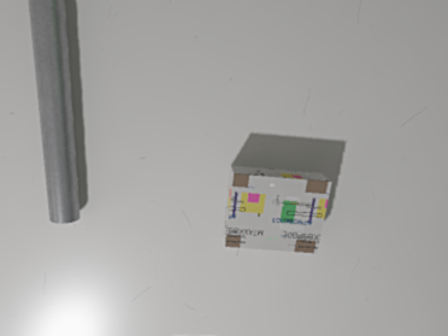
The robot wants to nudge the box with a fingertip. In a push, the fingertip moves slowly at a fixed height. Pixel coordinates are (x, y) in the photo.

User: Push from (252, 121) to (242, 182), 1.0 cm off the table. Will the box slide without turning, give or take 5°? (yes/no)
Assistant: no
